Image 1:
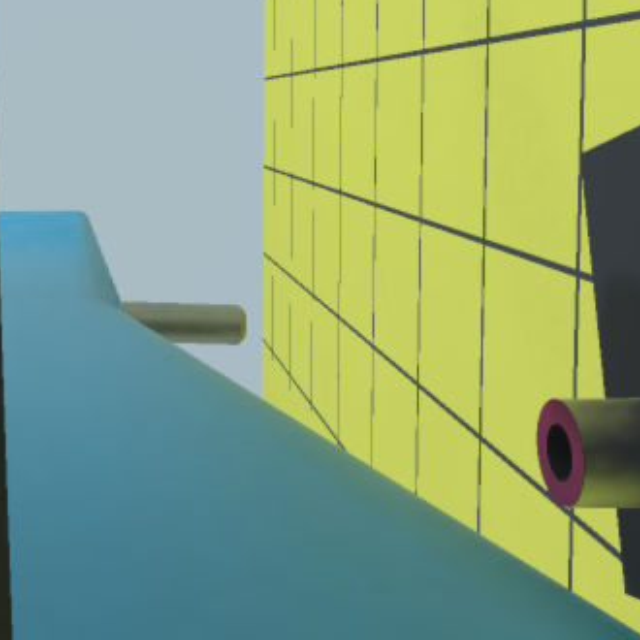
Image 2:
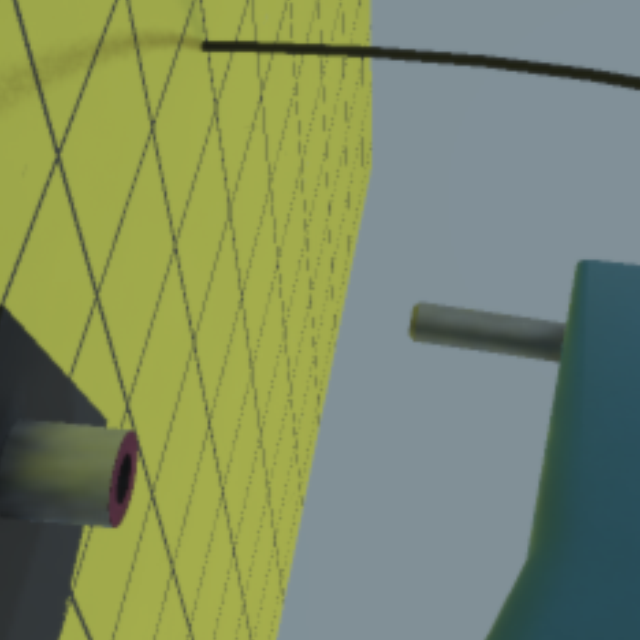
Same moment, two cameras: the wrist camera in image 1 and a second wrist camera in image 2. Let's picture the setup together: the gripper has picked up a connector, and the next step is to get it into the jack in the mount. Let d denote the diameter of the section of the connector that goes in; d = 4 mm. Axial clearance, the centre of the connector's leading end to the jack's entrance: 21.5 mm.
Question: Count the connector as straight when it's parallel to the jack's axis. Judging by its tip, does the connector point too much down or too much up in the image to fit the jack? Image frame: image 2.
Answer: up
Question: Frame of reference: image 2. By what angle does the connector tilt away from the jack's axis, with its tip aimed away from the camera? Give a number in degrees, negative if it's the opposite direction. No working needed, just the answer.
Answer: -1.5
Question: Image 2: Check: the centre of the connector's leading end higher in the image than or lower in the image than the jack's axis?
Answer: Higher
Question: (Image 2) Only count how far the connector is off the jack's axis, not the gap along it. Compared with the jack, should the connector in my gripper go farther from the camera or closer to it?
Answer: It should go closer to the camera.
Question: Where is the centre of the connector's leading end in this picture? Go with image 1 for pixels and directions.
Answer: (244, 325)
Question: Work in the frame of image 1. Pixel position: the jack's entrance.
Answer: (559, 452)
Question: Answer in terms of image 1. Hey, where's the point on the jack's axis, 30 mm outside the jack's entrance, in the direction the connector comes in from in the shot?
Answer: (178, 453)
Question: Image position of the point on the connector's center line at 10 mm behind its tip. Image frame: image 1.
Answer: (144, 321)
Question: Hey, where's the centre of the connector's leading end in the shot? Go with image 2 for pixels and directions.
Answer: (411, 320)
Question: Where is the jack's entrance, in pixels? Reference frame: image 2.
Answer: (123, 478)
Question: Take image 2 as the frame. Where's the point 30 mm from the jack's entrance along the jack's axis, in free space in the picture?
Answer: (472, 512)
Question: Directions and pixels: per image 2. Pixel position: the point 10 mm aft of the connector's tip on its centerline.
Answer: (510, 335)
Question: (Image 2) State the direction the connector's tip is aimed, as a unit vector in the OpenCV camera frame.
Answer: [-0.98, -0.15, -0.12]
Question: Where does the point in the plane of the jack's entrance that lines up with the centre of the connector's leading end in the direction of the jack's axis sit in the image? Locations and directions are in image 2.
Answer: (190, 296)
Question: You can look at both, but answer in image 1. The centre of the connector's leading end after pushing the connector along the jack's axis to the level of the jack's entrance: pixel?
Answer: (459, 324)
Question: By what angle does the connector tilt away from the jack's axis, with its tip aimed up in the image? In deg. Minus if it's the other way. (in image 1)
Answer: -1.9
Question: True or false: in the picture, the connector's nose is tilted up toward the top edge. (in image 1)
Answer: False
